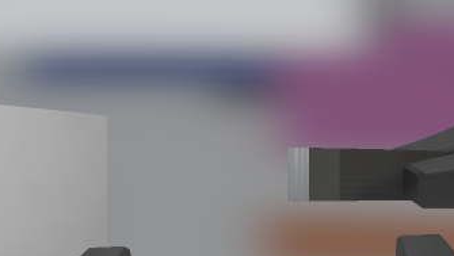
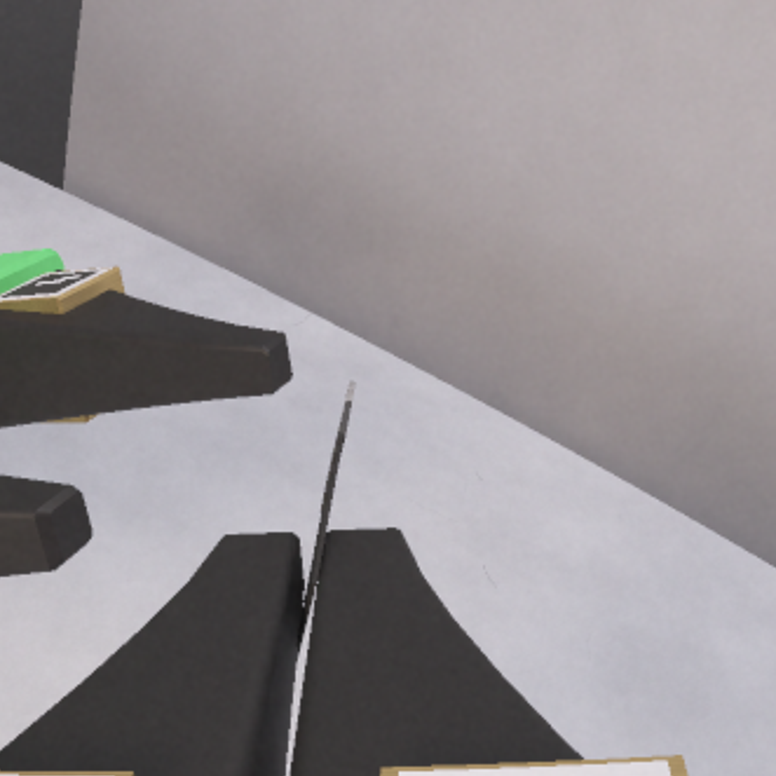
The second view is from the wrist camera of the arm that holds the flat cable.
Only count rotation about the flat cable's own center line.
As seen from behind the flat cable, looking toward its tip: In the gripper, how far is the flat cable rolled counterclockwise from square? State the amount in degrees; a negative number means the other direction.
-15.7
